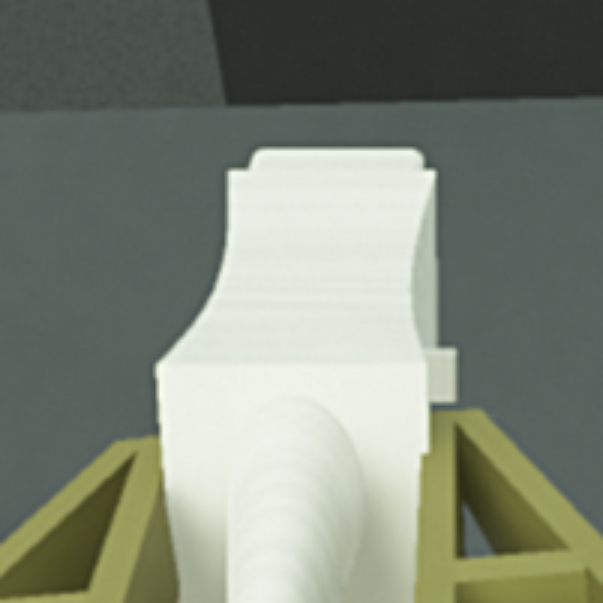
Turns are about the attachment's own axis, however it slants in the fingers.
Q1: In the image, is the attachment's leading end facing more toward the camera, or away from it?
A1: away
